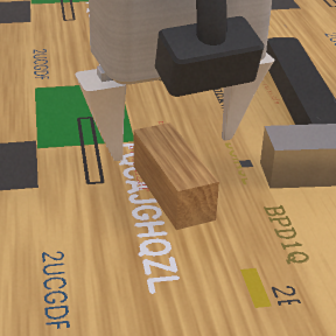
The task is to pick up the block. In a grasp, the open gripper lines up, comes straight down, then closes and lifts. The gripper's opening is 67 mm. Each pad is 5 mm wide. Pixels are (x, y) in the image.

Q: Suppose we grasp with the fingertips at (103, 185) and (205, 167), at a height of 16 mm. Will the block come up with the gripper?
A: Yes
